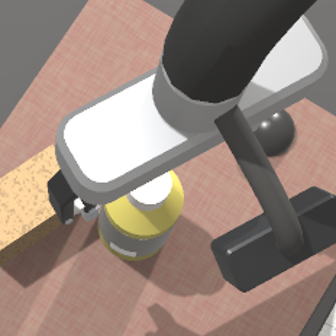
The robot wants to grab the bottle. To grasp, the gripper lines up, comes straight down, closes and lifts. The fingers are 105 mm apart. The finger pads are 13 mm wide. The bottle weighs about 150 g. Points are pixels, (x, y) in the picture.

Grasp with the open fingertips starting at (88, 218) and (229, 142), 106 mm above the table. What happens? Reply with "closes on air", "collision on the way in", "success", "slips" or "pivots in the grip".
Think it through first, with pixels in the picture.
Way in: clear.
The fingers overlap it by 18 mm from their tips.
Width at the pads: 29 mm
Once gripped, the pads press on it head-on.
Weight: about 150 g
Center of mass: (139, 208), 1 mm horizontally from the middle of where it's gripped
The pads can hold that.
Answer: success
